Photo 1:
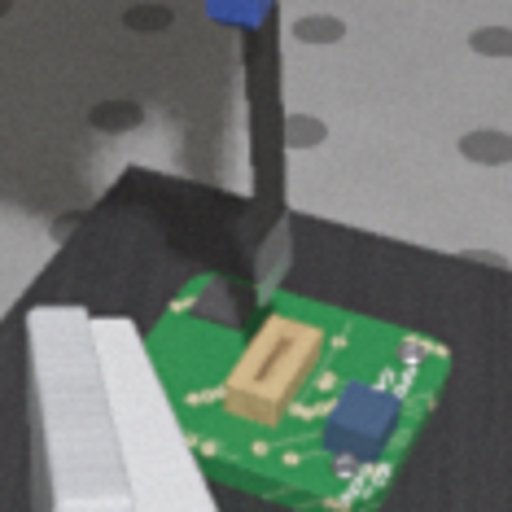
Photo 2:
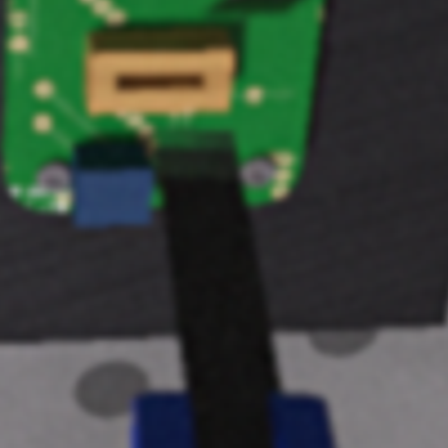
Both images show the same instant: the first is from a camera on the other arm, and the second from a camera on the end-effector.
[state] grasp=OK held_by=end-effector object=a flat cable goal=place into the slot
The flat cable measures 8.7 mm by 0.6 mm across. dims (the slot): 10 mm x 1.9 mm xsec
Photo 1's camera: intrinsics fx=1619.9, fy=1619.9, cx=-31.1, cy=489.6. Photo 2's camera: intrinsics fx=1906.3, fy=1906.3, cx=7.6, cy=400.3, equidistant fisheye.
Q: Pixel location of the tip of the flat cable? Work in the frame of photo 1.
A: (275, 284)

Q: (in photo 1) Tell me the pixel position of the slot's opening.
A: (274, 357)

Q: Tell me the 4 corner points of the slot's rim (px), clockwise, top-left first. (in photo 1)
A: (282, 333), (295, 337), (266, 382), (253, 377)

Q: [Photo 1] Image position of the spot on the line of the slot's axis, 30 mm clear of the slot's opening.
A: (288, 184)

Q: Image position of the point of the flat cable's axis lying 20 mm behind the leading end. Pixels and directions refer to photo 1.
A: (268, 170)

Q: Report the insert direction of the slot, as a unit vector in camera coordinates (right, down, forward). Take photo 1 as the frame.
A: [0.08, 0.67, 0.74]

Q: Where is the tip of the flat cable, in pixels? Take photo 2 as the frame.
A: (192, 131)

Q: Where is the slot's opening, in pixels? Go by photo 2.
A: (161, 82)

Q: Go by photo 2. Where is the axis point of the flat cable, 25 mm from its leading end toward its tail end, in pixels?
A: (213, 261)

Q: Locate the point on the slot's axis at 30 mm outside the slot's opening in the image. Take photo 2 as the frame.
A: (208, 244)

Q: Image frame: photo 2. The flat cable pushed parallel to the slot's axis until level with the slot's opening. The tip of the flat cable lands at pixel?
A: (174, 72)

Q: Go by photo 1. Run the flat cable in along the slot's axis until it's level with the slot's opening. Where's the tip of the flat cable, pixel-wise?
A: (270, 348)

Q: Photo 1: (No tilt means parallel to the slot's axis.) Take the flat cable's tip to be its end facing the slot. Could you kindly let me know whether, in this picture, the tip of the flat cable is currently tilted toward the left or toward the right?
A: The tip is tilted toward the right.

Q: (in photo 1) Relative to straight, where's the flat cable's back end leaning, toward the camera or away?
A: It's leaning toward the camera.

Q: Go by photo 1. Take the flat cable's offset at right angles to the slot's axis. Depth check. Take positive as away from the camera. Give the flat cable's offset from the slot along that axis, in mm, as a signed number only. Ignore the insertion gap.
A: +1.7

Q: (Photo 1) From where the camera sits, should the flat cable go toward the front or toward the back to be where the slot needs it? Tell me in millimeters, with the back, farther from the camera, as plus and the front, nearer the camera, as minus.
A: -1.7 mm

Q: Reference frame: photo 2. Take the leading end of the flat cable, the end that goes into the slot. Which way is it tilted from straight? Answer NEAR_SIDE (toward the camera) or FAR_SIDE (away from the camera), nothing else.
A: FAR_SIDE

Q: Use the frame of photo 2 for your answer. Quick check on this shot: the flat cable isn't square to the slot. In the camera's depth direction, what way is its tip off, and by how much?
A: Away from the camera, 5°
